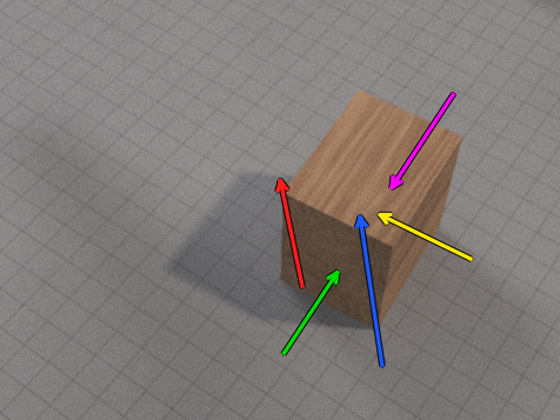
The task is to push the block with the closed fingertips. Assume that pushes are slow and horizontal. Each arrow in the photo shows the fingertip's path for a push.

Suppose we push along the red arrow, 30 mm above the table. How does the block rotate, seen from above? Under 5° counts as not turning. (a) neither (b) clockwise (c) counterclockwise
b
